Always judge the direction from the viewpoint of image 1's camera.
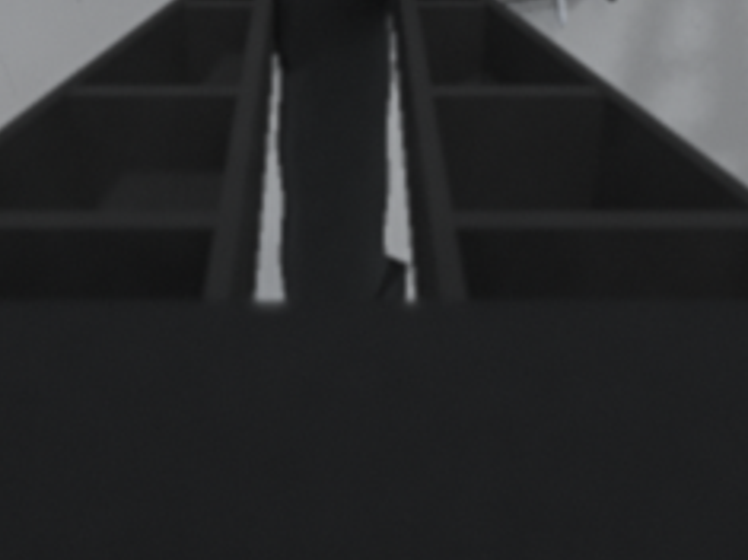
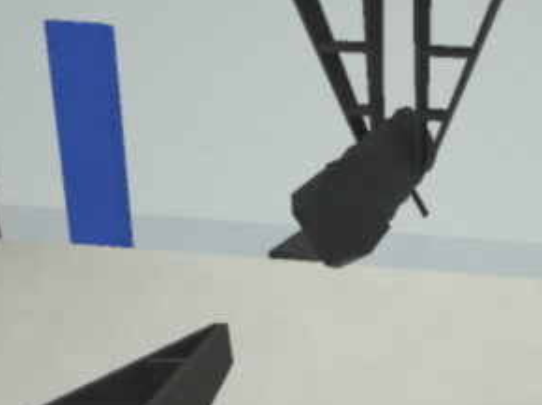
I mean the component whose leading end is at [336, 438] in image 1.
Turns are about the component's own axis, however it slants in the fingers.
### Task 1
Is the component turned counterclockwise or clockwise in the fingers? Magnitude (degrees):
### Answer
Clockwise, 30°
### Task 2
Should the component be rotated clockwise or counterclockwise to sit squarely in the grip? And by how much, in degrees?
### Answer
Counterclockwise, 30°
